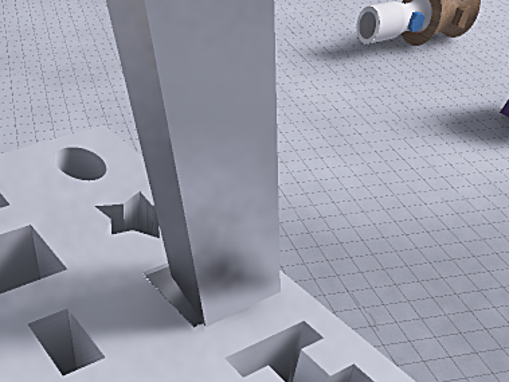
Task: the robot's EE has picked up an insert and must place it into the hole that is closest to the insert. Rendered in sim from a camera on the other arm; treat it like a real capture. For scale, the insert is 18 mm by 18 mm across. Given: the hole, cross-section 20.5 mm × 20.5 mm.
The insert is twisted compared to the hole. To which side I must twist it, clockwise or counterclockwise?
Counterclockwise
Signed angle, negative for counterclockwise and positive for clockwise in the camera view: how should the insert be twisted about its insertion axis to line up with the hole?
-9°
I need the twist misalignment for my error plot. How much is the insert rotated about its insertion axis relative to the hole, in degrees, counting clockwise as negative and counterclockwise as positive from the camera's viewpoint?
-9°
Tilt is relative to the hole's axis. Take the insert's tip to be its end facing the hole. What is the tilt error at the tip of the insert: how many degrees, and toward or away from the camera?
8° away from the camera
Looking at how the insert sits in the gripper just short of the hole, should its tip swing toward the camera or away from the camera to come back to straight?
Its tip should swing 8° toward the camera.
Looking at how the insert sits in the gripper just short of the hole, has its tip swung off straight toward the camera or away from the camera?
Its tip has swung 8° away from the camera.
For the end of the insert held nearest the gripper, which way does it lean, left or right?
left
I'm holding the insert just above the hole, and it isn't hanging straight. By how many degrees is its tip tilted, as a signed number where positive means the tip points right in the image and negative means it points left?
10°
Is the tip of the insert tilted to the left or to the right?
The tip is tilted to the right.
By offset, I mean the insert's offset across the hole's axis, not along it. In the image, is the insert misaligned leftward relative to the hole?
No
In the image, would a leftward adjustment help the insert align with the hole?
Yes
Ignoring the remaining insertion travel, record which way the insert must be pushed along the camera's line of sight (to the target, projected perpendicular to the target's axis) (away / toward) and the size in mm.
Away, 2.8 mm
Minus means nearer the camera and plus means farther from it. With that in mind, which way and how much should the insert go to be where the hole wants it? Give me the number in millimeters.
+2.8 mm
